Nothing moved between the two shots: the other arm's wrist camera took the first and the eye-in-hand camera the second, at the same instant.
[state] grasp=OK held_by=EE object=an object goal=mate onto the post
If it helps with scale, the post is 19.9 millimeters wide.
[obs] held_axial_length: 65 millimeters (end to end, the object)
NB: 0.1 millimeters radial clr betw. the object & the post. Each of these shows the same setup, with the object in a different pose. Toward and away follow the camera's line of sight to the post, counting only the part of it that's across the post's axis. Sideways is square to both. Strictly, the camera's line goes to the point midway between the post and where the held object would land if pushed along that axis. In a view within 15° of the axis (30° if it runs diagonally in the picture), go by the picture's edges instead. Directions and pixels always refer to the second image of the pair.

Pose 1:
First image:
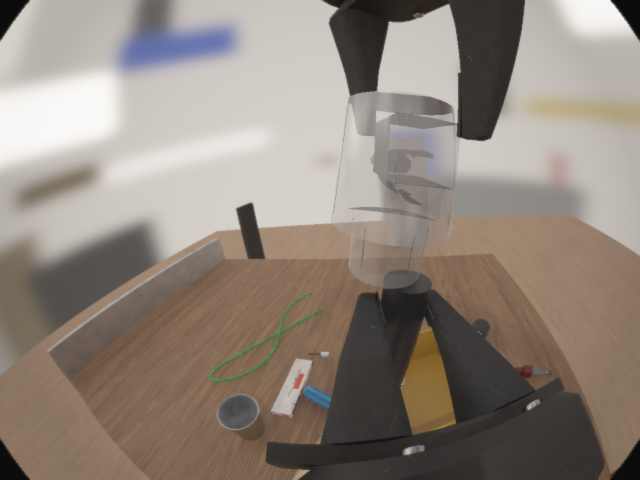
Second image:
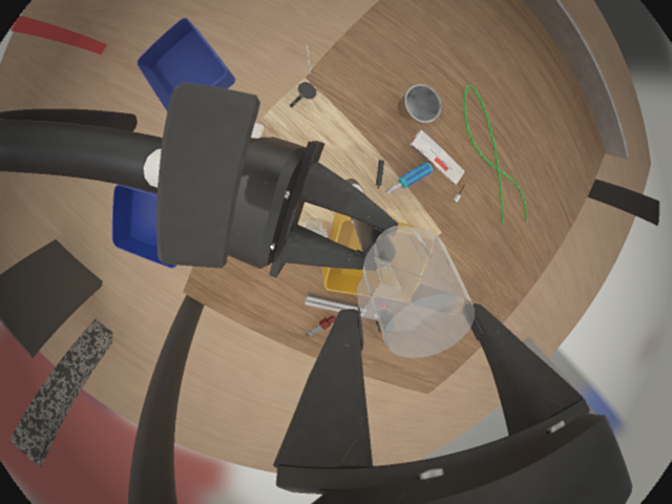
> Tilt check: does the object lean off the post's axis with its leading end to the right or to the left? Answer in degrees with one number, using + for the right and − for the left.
3.5
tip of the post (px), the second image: [380, 254]

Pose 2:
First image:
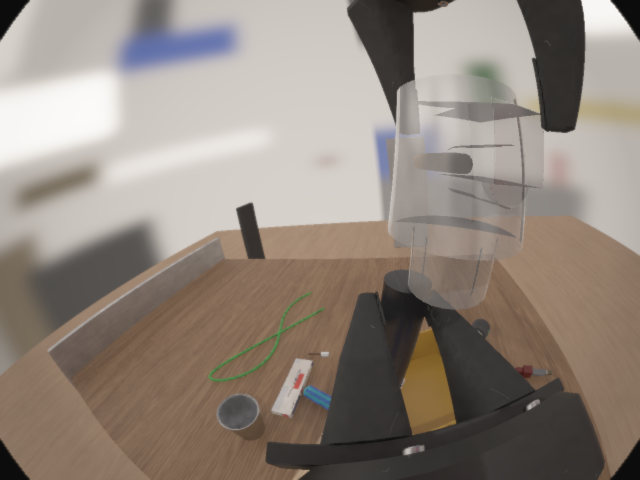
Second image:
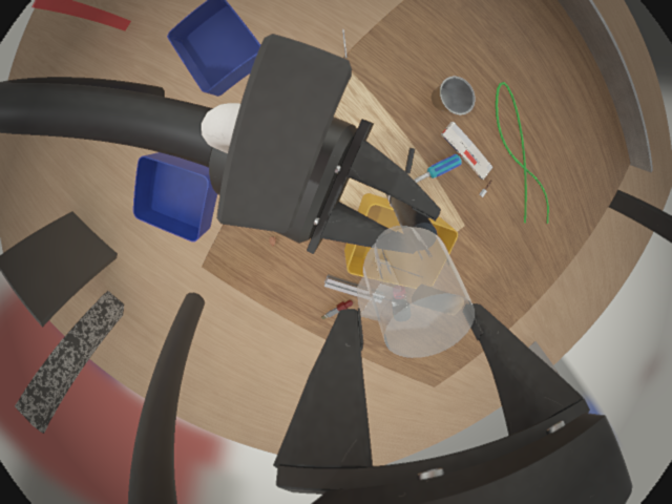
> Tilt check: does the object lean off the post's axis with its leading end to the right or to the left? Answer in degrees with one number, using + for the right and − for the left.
-2.7
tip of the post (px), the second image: [422, 237]

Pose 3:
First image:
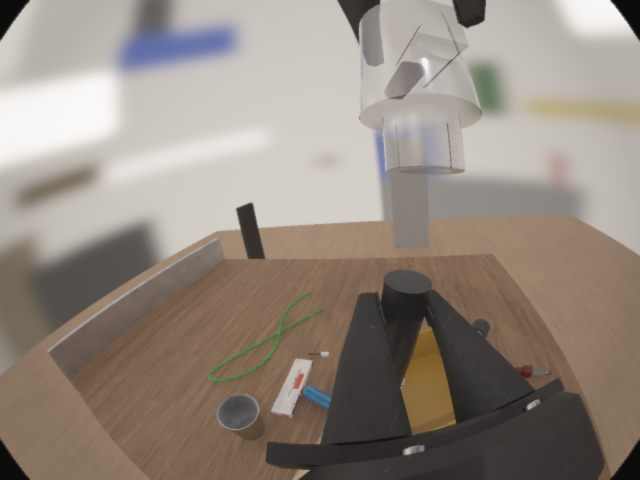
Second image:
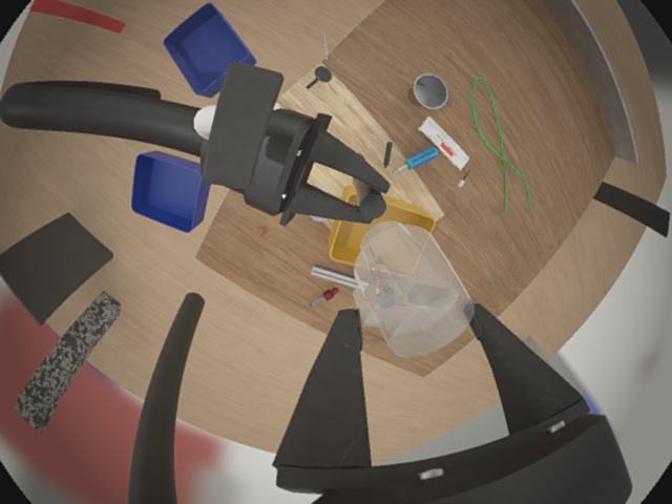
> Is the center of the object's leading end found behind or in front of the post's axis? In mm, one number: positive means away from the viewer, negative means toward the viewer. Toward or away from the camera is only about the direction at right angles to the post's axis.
4.8
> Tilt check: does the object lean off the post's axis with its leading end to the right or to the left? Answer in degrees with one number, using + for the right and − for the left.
-8.3
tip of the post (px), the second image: [373, 207]

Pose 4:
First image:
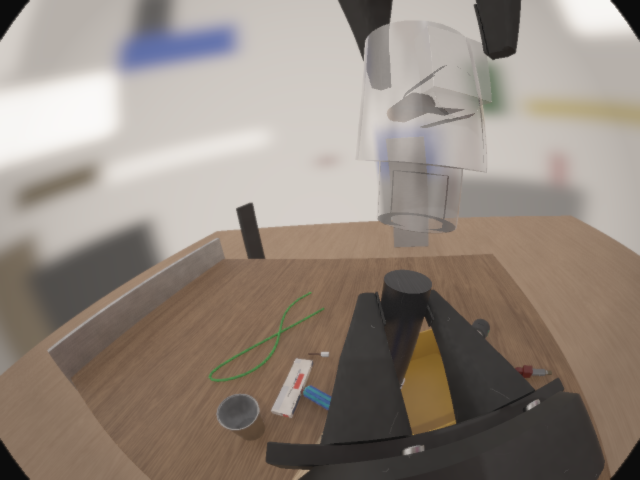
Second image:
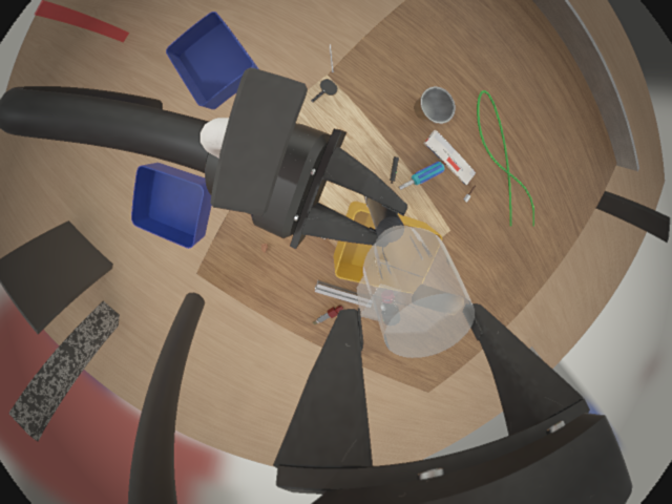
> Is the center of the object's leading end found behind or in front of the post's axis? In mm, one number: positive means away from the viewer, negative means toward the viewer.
0.0
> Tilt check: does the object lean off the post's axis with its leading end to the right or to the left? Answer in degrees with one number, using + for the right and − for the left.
0.0
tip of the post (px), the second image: [390, 230]
